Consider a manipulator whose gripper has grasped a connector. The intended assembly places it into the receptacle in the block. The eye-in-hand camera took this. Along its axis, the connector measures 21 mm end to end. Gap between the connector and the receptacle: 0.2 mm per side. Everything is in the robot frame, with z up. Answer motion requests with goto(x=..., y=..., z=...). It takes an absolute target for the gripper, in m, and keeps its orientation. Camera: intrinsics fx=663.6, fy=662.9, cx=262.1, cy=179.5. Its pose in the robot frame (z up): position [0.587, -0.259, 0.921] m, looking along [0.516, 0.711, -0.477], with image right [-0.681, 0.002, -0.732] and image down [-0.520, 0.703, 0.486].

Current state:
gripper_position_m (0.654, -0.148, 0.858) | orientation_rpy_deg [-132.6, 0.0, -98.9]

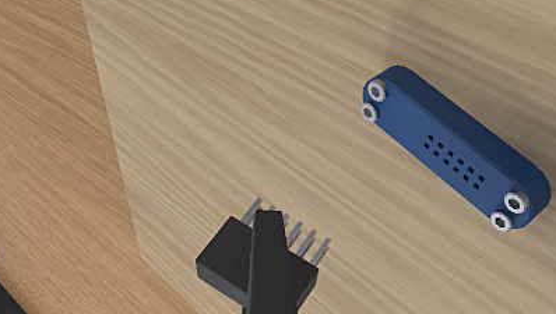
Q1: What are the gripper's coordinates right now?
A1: (0.654, -0.148, 0.858)
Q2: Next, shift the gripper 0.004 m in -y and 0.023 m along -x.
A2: goto(x=0.631, y=-0.152, z=0.858)
